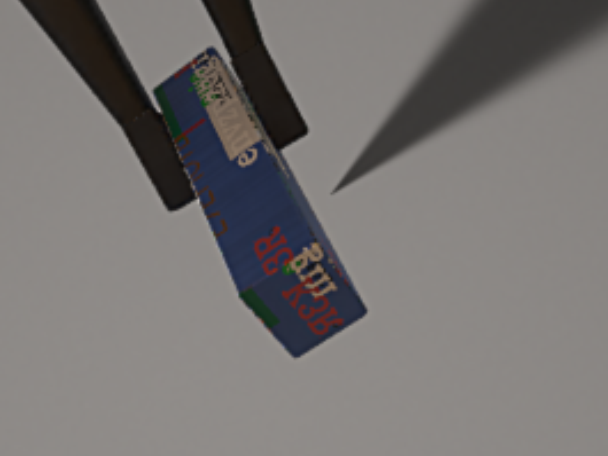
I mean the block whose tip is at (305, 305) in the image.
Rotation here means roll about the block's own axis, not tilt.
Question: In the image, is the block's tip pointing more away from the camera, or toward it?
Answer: toward
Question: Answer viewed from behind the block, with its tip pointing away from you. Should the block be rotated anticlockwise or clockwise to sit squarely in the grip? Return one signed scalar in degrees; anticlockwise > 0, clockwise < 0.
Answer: 5
